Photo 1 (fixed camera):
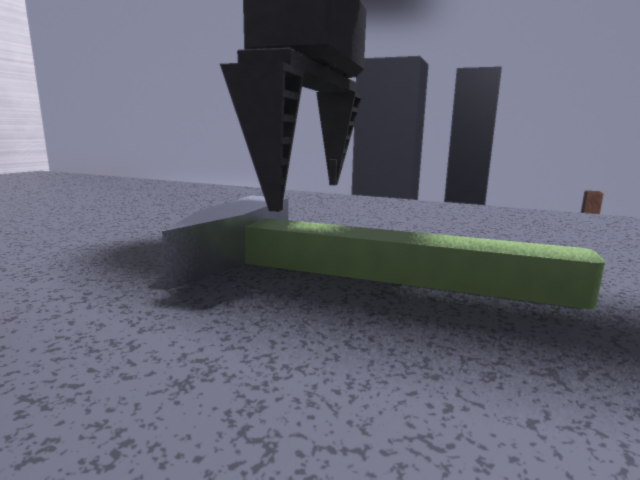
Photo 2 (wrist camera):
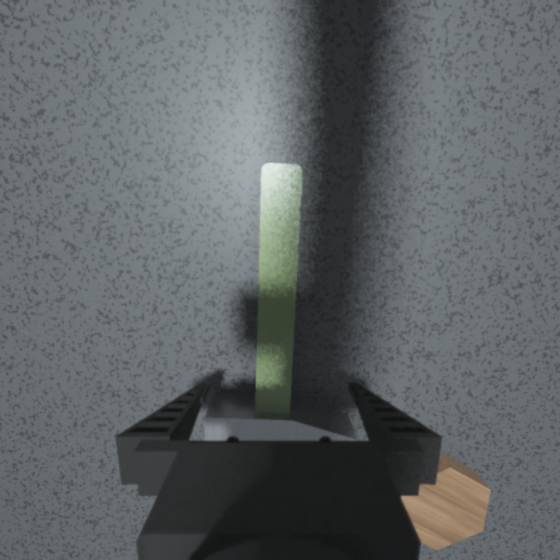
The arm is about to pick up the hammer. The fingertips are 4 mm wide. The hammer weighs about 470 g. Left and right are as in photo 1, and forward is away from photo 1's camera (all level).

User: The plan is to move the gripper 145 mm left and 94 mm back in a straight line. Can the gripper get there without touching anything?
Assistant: Yes
